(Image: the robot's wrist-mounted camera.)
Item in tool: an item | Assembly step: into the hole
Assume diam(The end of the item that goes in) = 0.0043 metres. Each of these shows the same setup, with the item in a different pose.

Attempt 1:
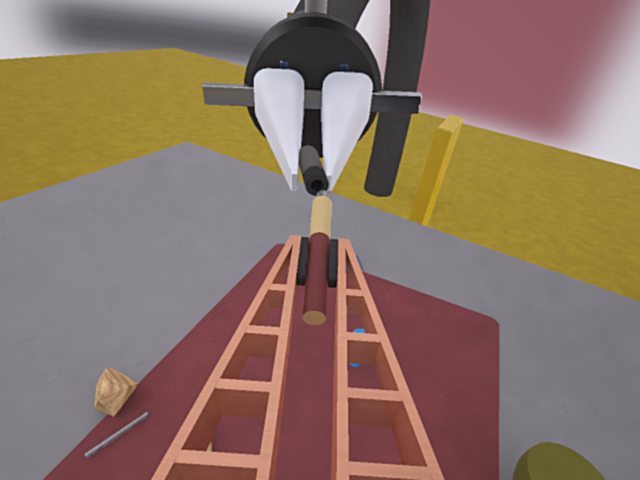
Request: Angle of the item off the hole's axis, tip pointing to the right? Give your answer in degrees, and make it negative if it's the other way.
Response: 13.2
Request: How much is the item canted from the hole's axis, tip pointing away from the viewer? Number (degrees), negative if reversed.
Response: -1.1
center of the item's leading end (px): (322, 193)
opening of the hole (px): (317, 185)
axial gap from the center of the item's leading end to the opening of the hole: 5.9 mm

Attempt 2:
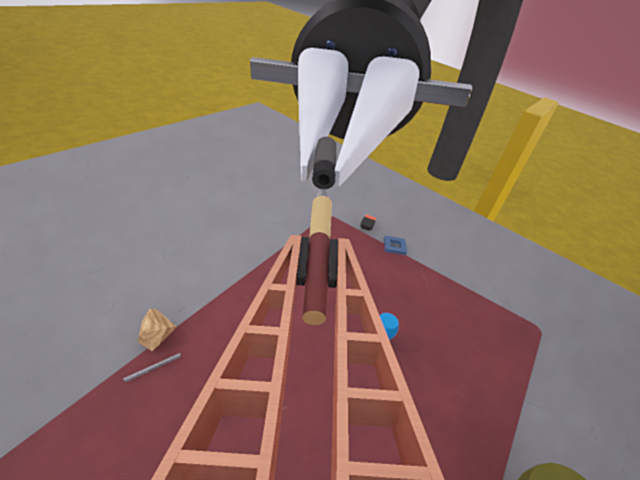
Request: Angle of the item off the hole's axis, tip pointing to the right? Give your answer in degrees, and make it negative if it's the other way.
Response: 0.0
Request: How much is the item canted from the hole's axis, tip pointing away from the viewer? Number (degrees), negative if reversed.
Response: 0.0
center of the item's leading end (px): (322, 193)
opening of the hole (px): (323, 179)
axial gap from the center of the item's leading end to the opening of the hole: 9.1 mm

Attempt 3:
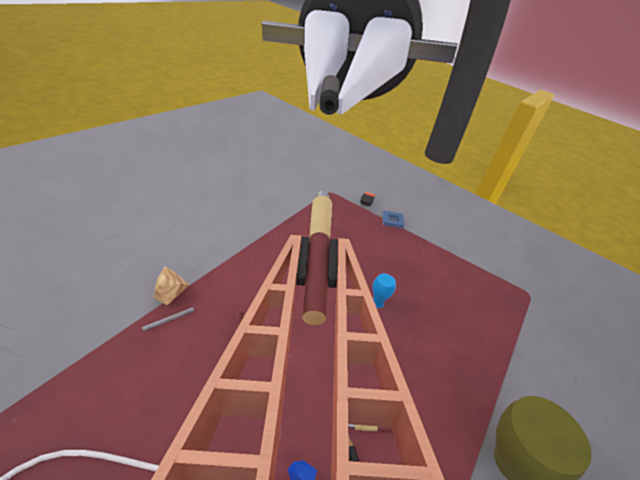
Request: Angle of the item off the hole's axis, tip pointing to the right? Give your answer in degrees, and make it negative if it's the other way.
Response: 0.0
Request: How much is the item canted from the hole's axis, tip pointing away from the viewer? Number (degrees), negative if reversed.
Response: 0.0
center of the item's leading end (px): (322, 193)
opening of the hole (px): (329, 105)
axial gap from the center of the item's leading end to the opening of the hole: 55.6 mm

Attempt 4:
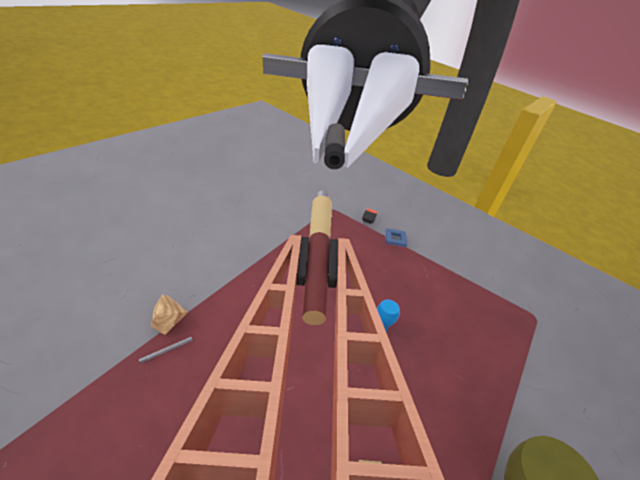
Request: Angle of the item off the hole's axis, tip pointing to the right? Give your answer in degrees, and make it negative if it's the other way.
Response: 0.0
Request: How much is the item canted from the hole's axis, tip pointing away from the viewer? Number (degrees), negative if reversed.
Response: 0.0
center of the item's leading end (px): (322, 193)
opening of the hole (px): (334, 160)
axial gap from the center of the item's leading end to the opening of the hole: 29.9 mm

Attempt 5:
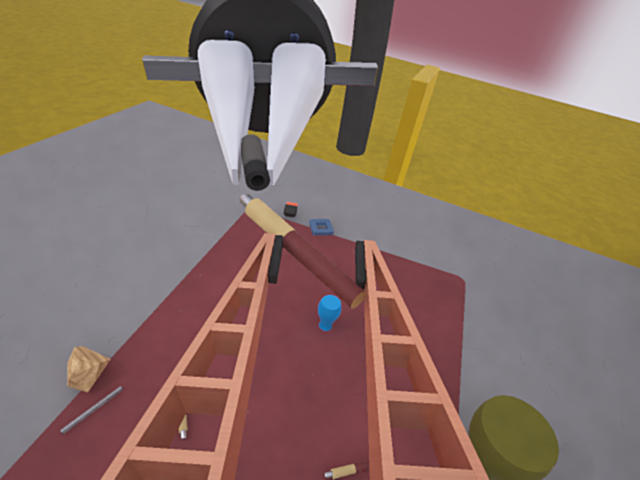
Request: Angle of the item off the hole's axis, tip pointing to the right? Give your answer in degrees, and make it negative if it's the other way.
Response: -29.2
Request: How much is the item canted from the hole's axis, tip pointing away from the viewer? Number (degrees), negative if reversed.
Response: -5.0
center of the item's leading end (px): (243, 197)
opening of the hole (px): (257, 180)
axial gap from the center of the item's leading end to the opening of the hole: 8.9 mm

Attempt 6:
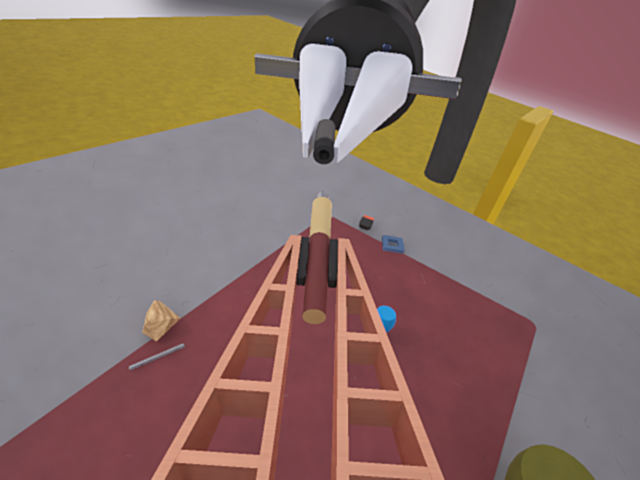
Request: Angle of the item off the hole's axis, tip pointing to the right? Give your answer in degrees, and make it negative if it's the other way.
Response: 0.1
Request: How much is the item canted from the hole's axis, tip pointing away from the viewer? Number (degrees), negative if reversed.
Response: -0.3
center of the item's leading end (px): (322, 195)
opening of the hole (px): (323, 155)
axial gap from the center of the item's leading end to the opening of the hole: 27.8 mm

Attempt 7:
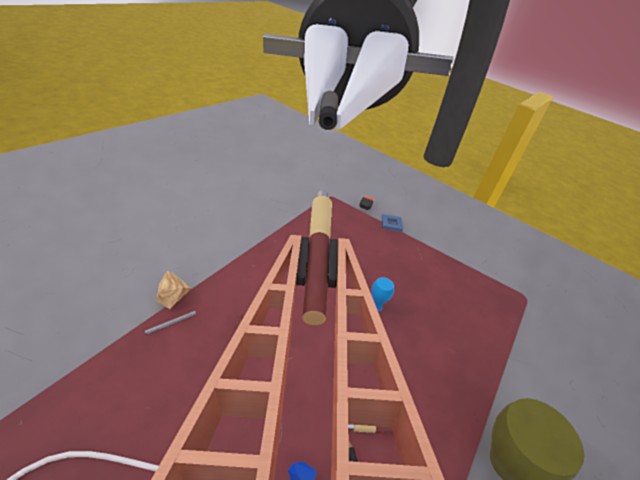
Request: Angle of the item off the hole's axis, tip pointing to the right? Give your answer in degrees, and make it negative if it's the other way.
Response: 0.0
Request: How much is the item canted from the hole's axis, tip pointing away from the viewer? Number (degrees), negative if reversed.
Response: 0.0
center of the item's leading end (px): (322, 193)
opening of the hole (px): (328, 121)
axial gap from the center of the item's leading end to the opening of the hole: 57.6 mm

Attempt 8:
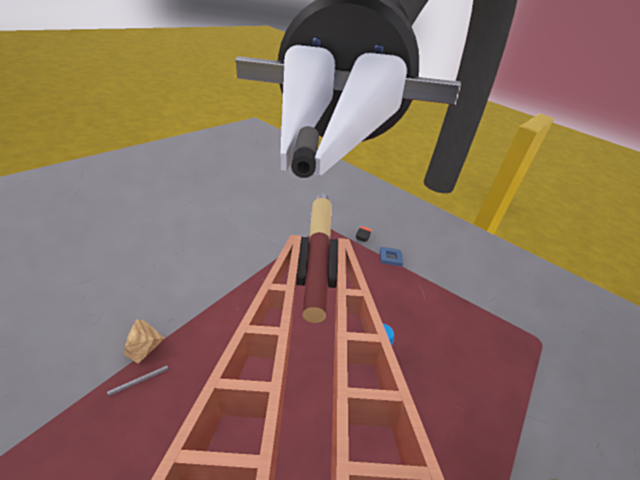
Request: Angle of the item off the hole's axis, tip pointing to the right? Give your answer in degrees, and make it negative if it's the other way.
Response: 0.0
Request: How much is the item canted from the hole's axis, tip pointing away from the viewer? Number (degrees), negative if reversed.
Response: 0.0
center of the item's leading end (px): (322, 196)
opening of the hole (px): (303, 167)
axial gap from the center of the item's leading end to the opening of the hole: 5.7 mm
